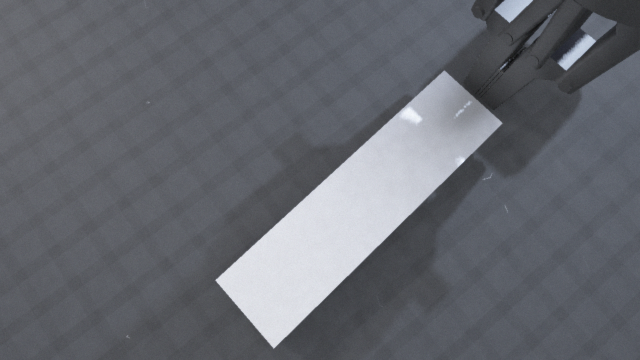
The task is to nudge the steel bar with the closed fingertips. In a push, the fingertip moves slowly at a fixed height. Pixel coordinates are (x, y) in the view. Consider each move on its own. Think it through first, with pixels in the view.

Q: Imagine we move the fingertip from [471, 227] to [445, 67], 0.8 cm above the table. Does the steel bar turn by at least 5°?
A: Center of mass: [364, 201]
Looking along the push, its line passes 4.7 cm right of the center of mass.
Pushing on the right turns it counterclockwise.
Answer: Yes.

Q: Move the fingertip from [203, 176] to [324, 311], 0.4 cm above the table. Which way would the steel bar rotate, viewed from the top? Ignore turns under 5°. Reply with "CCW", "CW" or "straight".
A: Center of mass: [364, 201]
Looking along the push, its line passes 4.6 cm right of the center of mass.
Pushing on the right turns it counterclockwise.
Answer: CCW

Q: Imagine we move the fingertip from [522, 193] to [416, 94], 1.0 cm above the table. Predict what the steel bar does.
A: Center of mass: [364, 201]
Looking along the push, its line passes 5.4 cm right of the center of mass.
Pushing on the right turns it counterclockwise.
Answer: It slides, and turns counterclockwise by about 30° (seen from above).

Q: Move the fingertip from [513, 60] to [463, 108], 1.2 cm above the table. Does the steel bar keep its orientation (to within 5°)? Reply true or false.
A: Center of mass: [364, 201]
The line of the push goes through the center of mass.
That leaves almost no lever to turn it.
Answer: true

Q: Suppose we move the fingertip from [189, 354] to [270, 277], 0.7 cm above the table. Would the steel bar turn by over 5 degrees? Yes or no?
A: Center of mass: [364, 201]
Looking along the push, its line passes 0.4 cm left of the center of mass.
That leaves almost no lever to turn it.
Answer: No
